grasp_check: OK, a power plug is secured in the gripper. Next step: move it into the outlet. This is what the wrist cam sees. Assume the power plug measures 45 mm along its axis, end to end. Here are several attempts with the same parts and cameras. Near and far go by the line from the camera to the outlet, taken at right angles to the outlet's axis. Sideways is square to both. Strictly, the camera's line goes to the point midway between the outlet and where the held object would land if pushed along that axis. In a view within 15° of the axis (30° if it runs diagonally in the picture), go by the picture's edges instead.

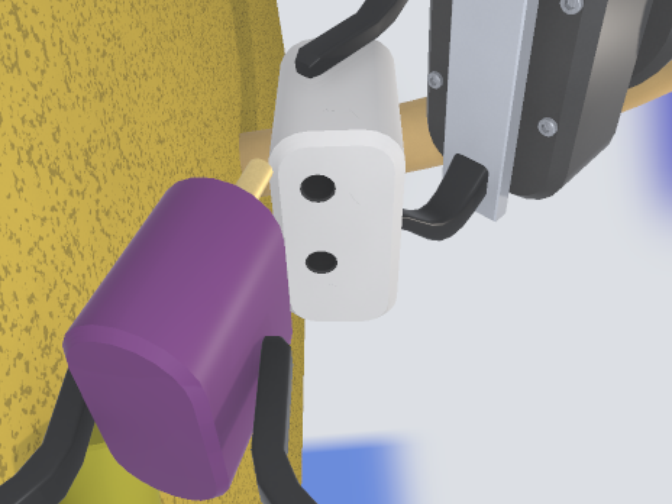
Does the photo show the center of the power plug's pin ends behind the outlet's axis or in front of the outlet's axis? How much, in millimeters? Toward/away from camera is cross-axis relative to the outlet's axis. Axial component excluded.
In front, 10 mm

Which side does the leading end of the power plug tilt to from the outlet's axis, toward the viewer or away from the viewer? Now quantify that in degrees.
Toward, 3°

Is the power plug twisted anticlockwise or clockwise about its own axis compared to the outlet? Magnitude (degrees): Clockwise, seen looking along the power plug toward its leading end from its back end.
Clockwise, 1°
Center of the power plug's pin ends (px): (266, 211)
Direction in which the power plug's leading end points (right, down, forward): [0.34, -0.69, 0.64]

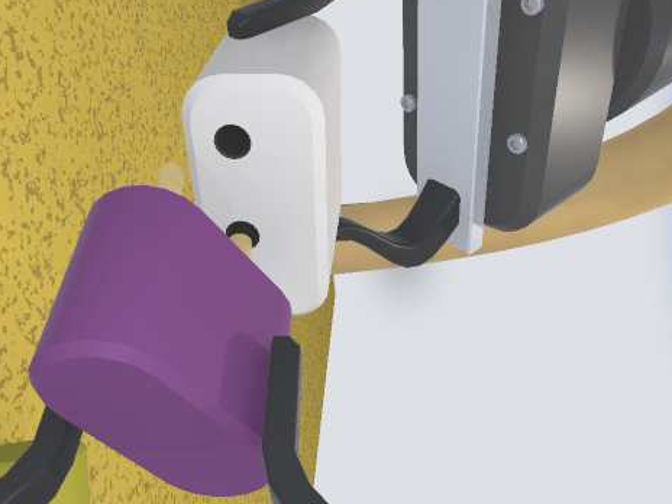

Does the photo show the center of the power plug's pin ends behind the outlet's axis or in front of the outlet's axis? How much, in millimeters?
Behind, 4 mm

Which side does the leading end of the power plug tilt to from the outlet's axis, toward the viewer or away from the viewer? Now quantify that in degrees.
Toward, 8°

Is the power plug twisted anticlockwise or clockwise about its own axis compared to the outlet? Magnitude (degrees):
Anticlockwise, 30°
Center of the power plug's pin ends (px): (208, 207)
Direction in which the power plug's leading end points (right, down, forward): [0.07, -0.72, 0.69]

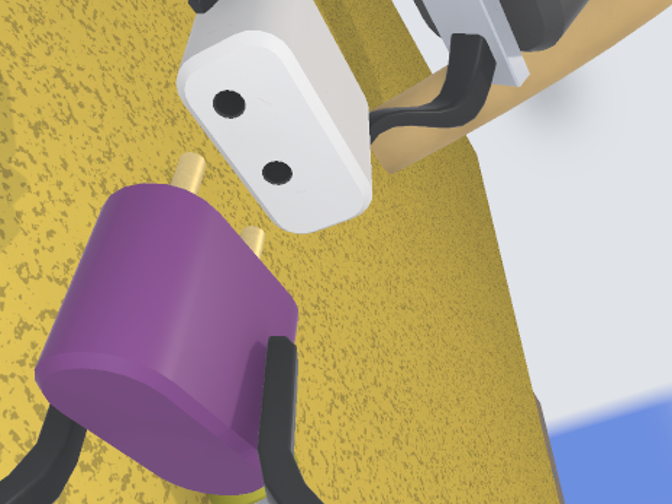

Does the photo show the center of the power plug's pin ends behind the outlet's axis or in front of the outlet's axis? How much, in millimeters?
In front, 4 mm

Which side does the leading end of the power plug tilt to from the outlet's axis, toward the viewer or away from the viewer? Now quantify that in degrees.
Toward, 6°

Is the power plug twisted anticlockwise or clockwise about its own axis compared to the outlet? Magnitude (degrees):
0°
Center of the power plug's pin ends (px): (225, 197)
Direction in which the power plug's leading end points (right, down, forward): [0.14, -0.77, 0.62]
